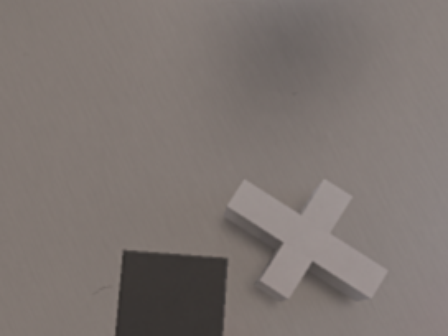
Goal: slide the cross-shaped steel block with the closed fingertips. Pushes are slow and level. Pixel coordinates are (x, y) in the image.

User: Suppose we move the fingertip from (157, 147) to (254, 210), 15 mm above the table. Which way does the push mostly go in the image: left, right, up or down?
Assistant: right

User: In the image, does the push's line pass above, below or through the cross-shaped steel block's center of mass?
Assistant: Through it

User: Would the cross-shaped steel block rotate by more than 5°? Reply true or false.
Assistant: false
